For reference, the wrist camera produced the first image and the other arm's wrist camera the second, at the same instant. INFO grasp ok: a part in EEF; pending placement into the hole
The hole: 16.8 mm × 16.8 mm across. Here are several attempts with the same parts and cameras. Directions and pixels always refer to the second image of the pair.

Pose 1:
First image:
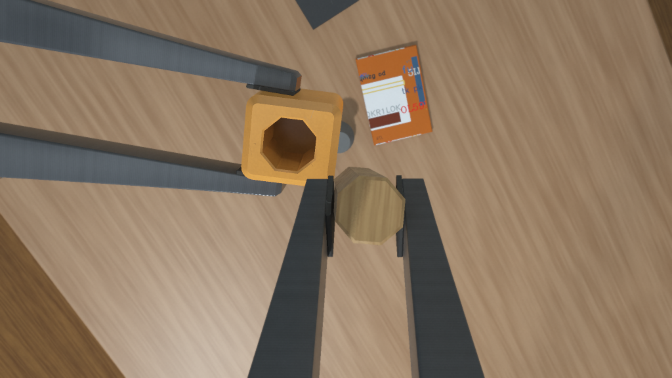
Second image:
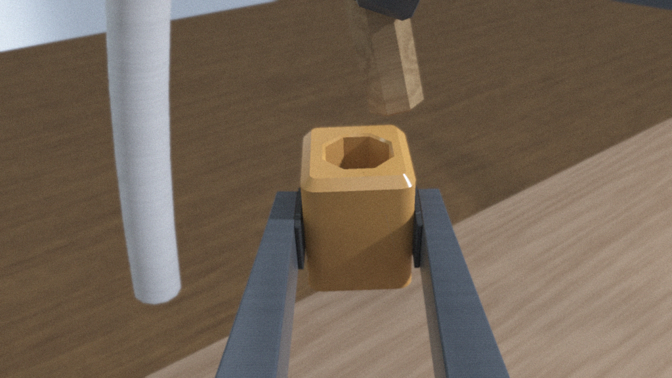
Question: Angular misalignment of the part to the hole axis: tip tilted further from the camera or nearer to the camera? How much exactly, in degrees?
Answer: 1 degree nearer
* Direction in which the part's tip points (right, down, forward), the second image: [0.23, 0.82, 0.52]

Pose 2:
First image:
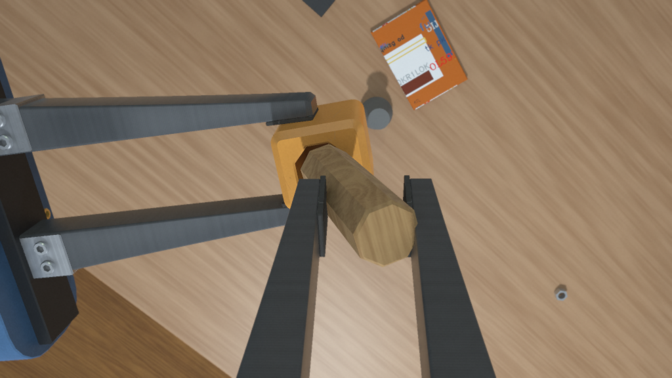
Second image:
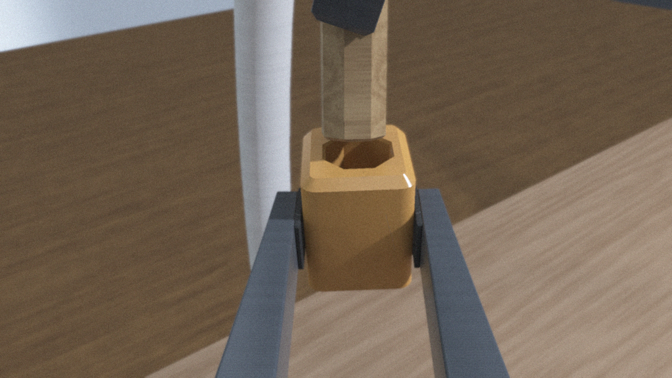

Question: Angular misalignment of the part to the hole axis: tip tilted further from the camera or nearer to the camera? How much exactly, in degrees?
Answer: 18 degrees nearer
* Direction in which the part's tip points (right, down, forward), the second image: [0.01, 0.97, 0.26]

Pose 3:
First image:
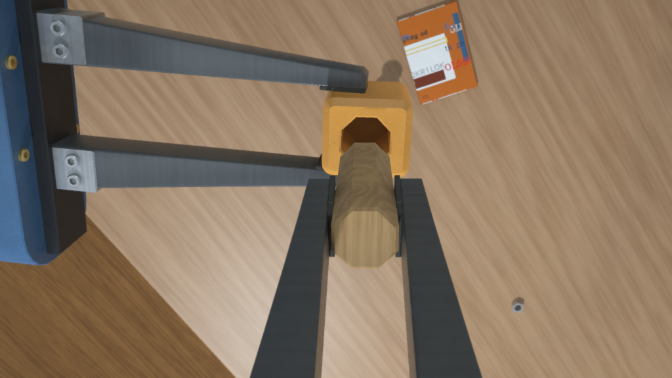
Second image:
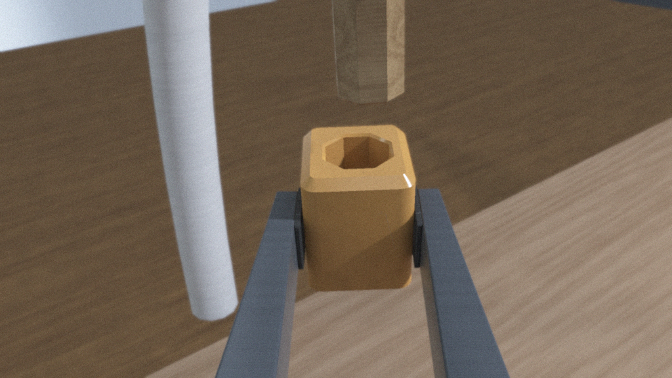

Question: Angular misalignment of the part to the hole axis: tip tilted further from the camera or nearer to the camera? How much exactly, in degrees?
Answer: 1 degree nearer
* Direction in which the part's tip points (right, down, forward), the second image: [0.06, 0.84, 0.54]
